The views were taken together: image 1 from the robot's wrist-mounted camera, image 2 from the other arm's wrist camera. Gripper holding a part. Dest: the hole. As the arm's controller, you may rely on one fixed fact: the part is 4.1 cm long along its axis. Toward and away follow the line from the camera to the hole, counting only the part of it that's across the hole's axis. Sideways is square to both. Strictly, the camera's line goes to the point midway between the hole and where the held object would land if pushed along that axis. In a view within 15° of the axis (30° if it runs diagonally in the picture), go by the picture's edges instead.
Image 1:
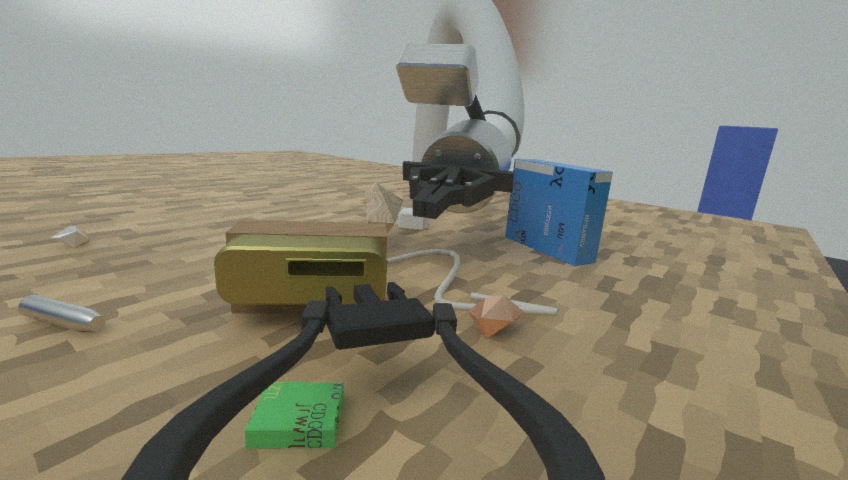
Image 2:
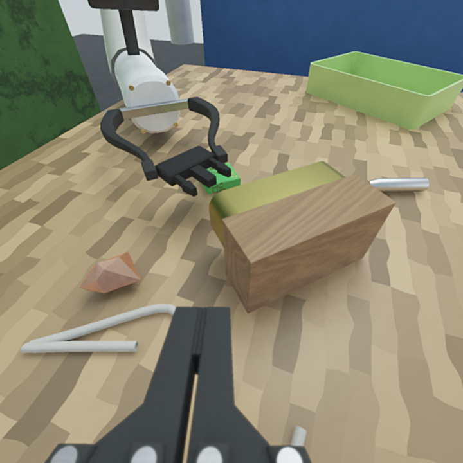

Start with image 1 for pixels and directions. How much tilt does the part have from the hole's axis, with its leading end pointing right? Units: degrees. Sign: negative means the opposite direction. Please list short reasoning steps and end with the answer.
Leading end at x=361, y=290
30 mm back along its center line: x=380, y=320
If it were straight, that would be at x=359, y=320
The difference has a component of 20.6 px right
At about 2.47 px/mm, that's 20.6 / 2.47 = 8.3 mm
Its rear end leans asin(8.3 / 30) = 16° that way, so its leading end points left
=> -16

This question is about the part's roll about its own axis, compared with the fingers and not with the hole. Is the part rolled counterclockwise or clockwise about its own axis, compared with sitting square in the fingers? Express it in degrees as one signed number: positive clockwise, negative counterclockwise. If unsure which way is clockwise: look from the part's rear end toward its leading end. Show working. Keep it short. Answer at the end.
Across its leading end, its midline runs from x=325, y=293 to x=394, y=287
Square in the fingers, that would run from x=325, y=294 to x=394, y=286
So it's rolled about 2° clockwise
=> +2

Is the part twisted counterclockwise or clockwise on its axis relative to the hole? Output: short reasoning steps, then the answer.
Across its leading end, its midline runs from x=325, y=293 to x=394, y=287
Matched to the hole, that would run from x=325, y=294 to x=394, y=286
So it's rolled about 2° clockwise
=> Clockwise

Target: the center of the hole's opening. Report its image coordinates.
x=326, y=268

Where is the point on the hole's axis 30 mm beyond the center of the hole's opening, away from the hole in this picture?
x=319, y=292

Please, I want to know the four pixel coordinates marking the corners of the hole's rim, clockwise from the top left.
x=287, y=260, x=364, y=262, x=363, y=276, x=288, y=275

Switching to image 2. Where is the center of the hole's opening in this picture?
x=253, y=192

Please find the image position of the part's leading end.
x=212, y=182

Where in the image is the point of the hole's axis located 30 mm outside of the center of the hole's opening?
x=233, y=168

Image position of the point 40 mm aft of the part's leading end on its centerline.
x=179, y=160

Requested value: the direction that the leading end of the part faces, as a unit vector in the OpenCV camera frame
[0.68, 0.52, -0.52]

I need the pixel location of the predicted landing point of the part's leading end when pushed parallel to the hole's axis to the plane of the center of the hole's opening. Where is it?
x=227, y=202

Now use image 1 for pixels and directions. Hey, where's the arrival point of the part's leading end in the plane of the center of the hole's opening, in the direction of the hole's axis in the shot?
x=361, y=272
